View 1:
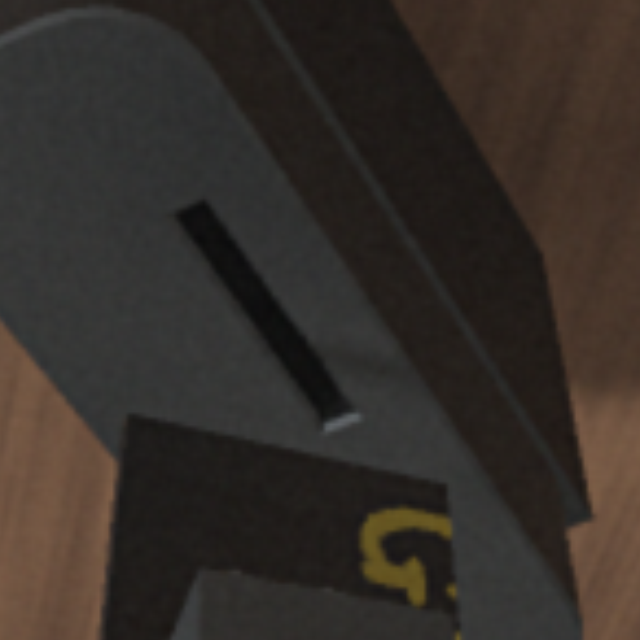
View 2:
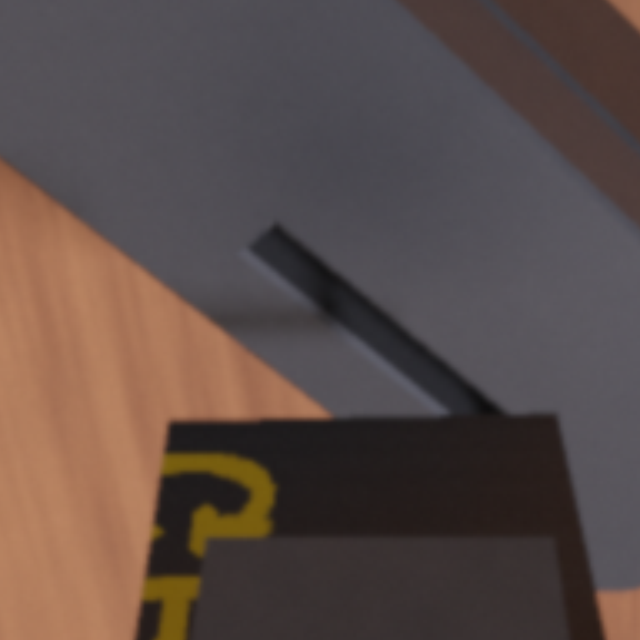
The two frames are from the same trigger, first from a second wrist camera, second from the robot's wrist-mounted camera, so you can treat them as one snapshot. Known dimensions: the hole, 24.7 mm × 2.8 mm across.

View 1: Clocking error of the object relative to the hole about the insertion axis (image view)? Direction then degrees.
CCW 45 deg
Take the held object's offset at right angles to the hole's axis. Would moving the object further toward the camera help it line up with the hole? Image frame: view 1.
Yes
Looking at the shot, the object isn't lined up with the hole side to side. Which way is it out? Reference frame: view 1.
Right
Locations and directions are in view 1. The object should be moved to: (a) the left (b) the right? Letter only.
a
